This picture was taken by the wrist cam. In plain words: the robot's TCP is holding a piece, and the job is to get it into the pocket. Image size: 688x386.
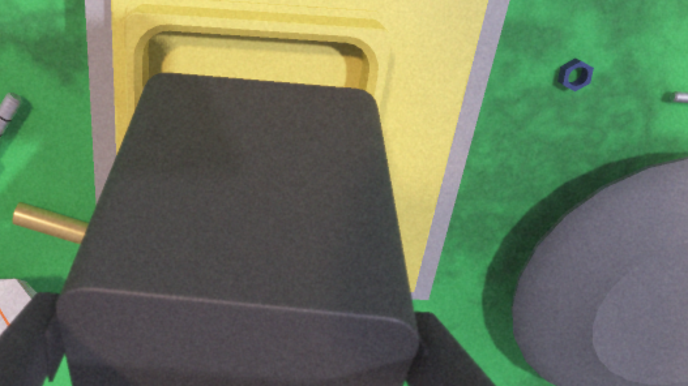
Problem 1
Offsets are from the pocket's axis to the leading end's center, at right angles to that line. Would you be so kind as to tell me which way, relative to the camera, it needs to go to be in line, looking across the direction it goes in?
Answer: Toward the camera

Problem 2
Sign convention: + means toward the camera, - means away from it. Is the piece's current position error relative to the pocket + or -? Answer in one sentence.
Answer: The error is -.

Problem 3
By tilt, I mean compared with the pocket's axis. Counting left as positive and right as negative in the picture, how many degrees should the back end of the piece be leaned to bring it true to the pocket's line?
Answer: -4°

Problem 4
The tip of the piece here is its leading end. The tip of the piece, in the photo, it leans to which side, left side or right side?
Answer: right

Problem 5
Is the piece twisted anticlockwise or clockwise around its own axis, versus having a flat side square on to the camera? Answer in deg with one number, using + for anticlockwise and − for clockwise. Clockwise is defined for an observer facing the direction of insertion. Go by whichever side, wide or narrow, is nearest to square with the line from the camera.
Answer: +1

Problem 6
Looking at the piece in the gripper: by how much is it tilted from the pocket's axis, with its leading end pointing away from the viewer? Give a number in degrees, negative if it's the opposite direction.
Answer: -12

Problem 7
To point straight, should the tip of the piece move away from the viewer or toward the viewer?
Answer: away
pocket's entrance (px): [252, 106]
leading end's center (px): [256, 139]
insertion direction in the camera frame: [0.03, -0.50, 0.86]
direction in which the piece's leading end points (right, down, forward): [0.09, -0.67, 0.74]
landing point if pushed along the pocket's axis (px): [256, 127]
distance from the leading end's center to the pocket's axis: 6.1 mm
